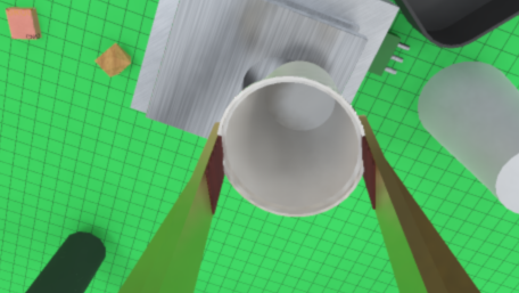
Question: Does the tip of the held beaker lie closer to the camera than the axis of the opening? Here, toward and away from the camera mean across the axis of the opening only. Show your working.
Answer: Tip at (299, 96), opening at (277, 90)
Gap along the axis ≈ 15.5 mm
Pushed straight in, it lands at (299, 83)
Its miss has a component of 7.2 px closer to the camera
Scale that way ≈ 1.68 px/mm
Offset = 7.2 / 1.68 = 4.3 mm
=> yes

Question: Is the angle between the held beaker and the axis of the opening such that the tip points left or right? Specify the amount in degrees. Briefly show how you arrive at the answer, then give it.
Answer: Tip at (299, 96)
50 mm back along its center line: (291, 142)
If it were straight, that would be at (303, 160)
The difference has a component of 12.7 px left
At about 2.79 px/mm, that's 12.7 / 2.79 = 4.6 mm
Its tail end leans asin(4.6 / 50) = 5° that way, so its tip points right
=> right, 5°

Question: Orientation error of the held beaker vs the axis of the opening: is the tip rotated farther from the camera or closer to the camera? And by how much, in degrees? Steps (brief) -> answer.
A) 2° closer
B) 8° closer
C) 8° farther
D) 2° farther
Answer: If it were straight, the held beaker would be seen about 27° from end-on
It's seen about 19° from end-on
Its tail end leans 27 - 19 = 8° closer to the camera, so its tip points farther from the camera
=> C

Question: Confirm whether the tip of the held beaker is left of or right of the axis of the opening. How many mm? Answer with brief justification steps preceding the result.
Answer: Tip at (299, 96), opening at (277, 90)
Gap along the axis ≈ 15.5 mm
Pushed straight in, it lands at (299, 83)
Its miss has a component of 22.1 px right
Scale that way ≈ 1.85 px/mm
Offset = 22.1 / 1.85 = 11.9 mm
=> right, 11.9 mm

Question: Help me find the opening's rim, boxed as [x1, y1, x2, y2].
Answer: [241, 57, 312, 121]

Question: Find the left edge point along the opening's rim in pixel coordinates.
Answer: (241, 89)

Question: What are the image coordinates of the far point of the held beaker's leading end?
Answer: (298, 131)

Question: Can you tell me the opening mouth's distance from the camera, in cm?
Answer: 19.3 cm

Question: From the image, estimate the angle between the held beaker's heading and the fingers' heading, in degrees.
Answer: 9°

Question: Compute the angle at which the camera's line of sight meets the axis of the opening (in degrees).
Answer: 26°
